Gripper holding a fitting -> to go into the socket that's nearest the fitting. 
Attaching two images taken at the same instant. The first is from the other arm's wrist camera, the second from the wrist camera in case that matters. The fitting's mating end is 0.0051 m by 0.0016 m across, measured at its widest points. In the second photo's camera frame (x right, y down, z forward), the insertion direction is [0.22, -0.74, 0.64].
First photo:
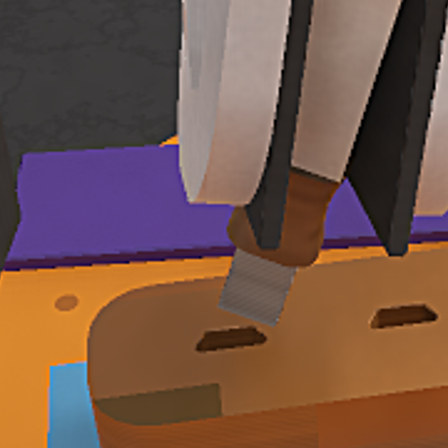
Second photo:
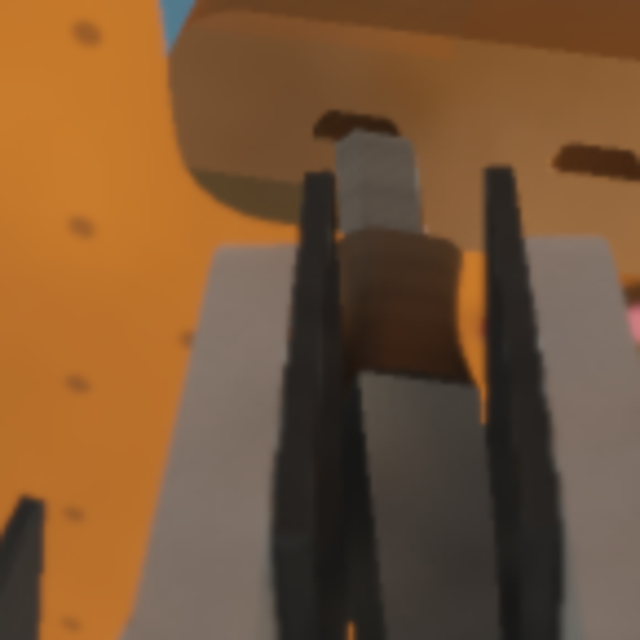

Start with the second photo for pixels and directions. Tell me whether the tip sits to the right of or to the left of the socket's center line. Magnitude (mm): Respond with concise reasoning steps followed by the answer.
Tip at (379, 143), socket at (358, 130)
Gap along the axis ≈ 1.9 mm
Pushed straight in, it lands at (386, 122)
Its miss has a component of 23.8 px to the right
Scale that way ≈ 16.78 px/mm
Offset = 23.8 / 16.78 = 1.4 mm
Answer: 1.4 mm right
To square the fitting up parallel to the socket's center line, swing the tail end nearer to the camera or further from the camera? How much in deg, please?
1° nearer
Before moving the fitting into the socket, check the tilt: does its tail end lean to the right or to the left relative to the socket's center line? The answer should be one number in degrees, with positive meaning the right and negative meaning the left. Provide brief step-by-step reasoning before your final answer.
Tip at (379, 143)
30 mm back along its center line: (423, 586)
If it were straight, that would be at (237, 540)
The difference has a component of 191.5 px to the right
At about 20.42 px/mm, that's 191.5 / 20.42 = 9.4 mm
Its tail end leans asin(9.4 / 30) = 18° that way, so its tip points to the left
Answer: 18
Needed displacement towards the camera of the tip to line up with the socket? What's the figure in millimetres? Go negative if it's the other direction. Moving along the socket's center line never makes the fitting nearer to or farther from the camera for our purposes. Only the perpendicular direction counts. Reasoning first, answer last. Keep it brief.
The second photo: tip at (379, 143), socket at (358, 130)
The first photo: tip at (248, 311), socket at (230, 337)
Let g be the gap along the axis, d the offset away from the second photo's camera, and s the offset to the right in the second photo
s ≈ 1.4 mm
In the second photo it looks 0.3 mm out along the axis: 0.67 g + 0.74 d - 0.01 s = 0.3
In the first photo it looks 2.0 mm out along the axis: 0.71 g - 0.67 d - 0.21 s = 2.0
Solving: g = 2.0 mm, d = -1.3 mm
Answer: -1.3
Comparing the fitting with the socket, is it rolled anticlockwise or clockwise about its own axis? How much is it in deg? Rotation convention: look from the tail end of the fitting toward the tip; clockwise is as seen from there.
20° clockwise
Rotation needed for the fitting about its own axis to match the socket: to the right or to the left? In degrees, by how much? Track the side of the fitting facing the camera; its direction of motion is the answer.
20° left
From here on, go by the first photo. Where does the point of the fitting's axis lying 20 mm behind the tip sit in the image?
(308, 138)
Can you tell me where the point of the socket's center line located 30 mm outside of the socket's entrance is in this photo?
(194, 40)
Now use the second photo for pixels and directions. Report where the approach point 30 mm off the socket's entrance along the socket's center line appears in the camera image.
(216, 515)
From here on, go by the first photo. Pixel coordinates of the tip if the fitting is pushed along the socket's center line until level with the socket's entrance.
(250, 327)
